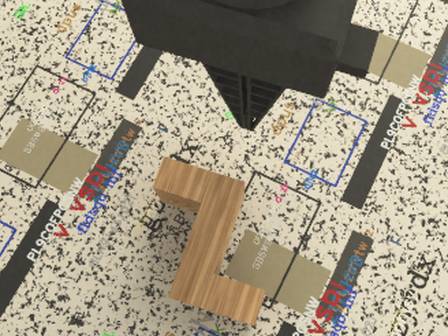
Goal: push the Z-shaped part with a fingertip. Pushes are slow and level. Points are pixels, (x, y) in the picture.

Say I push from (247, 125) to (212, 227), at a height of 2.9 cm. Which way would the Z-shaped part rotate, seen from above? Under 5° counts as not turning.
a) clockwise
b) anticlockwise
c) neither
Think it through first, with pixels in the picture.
In the picture, it goes mostly down.
The center of mass is at (209, 242).
The push's line passes through the center of mass.
Pushing down, through the center of mass, slides it with almost no turn.
Answer: c
